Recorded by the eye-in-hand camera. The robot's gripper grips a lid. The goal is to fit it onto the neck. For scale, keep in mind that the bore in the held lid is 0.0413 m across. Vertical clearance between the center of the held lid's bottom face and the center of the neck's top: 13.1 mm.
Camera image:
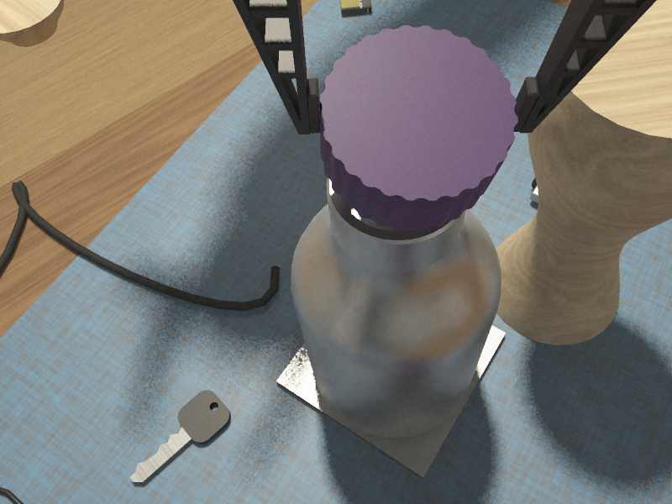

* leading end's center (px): [407, 148]
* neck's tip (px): [397, 182]
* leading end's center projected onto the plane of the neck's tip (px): [406, 179]
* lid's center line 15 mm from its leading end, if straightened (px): [409, 107]
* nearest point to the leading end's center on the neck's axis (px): [398, 151]

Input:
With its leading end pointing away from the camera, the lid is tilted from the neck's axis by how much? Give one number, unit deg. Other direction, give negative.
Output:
13

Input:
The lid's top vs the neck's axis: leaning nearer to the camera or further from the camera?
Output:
nearer

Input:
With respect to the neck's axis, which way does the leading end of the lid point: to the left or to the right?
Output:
left

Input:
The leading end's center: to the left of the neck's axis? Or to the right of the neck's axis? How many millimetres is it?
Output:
right, 2.4 mm

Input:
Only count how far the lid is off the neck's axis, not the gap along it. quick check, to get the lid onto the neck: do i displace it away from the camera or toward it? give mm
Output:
toward the camera, 1.2 mm

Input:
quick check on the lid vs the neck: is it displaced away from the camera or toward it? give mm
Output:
away from the camera, 1.2 mm
